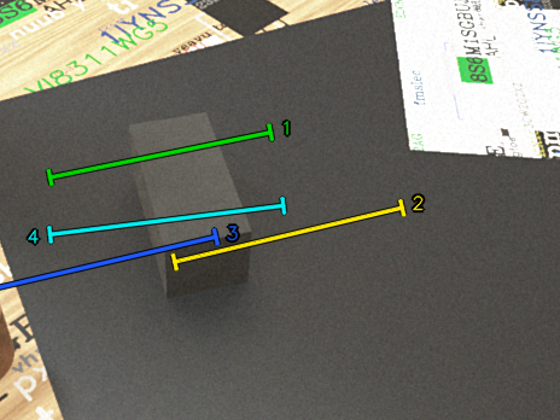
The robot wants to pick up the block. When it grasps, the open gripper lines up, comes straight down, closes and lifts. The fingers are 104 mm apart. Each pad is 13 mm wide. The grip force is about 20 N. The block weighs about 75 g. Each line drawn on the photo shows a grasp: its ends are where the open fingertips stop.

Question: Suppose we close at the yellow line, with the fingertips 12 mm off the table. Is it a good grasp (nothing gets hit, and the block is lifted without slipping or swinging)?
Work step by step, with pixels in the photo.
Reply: Open fingertips: (174, 261) and (402, 207)
Way in: a finger hits the block at (165, 219).
Answer: No
